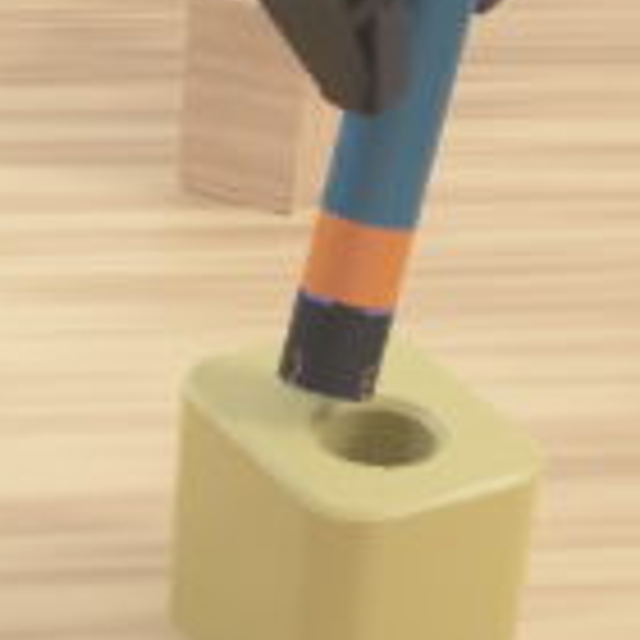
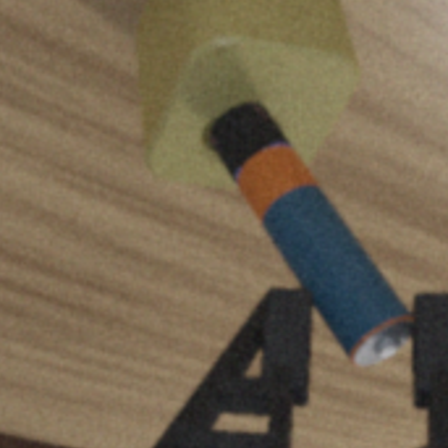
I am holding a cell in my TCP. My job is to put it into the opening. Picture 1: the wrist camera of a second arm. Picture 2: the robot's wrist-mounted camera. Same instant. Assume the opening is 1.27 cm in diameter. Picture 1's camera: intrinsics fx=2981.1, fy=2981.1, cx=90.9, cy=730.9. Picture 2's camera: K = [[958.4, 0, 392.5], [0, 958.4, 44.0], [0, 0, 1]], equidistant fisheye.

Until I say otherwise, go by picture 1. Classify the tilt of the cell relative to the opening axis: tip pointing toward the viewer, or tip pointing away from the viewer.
toward
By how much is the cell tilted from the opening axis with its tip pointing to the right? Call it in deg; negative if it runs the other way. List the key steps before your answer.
Tip at (324, 387)
30 mm back along its center line: (395, 109)
If it were straight, that would be at (350, 127)
The difference has a component of 42.7 px to the right
At about 9.88 px/mm, that's 42.7 / 9.88 = 4.3 mm
Its back end leans asin(4.3 / 30) = 8° that way, so its tip points to the left
Answer: -8
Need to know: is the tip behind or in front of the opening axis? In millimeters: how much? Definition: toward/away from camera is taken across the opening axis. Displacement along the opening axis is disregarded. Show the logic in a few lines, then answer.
Picture 1: tip at (324, 387), opening at (377, 430)
Picture 2: tip at (238, 125), opening at (240, 139)
Let g be the gap along the axis, d the offset away from picture 1's camera, and s the offset to the right in picture 1
s ≈ -6.1 mm
In picture 1 it looks 3.9 mm out along the axis: 0.86 g + 0.51 d + 0.01 s = 3.9
In picture 2 it looks 0.0 mm across the axis (right is positive): 0.88 d + 0.48 s = 0.0
Solving: g = 2.6 mm, d = 3.3 mm
Answer: 3.3 mm behind
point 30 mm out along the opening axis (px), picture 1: (407, 171)
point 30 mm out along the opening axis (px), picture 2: (268, 296)
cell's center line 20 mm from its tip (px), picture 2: (298, 216)
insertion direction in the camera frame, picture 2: [-0.23, -0.71, 0.66]
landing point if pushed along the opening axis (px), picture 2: (236, 112)
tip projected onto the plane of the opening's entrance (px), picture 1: (322, 409)
